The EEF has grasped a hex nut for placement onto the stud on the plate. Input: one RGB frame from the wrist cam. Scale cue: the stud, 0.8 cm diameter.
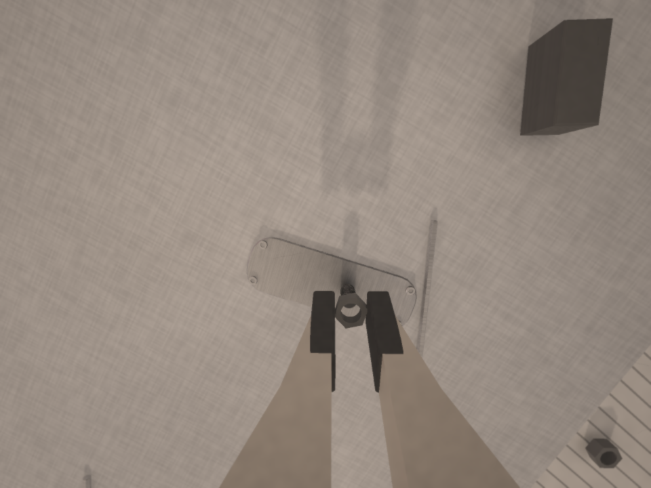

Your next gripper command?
It's lined up and straight, so push it straight on.
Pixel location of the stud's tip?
[349, 300]
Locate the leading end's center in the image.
[350, 307]
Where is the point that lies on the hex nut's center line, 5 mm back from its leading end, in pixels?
[350, 311]
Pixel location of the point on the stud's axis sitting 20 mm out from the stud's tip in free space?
[351, 318]
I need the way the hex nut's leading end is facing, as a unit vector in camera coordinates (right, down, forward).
[0.03, -0.17, 0.98]
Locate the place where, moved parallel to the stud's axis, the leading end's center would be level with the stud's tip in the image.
[349, 300]
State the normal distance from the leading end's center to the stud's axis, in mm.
0.3
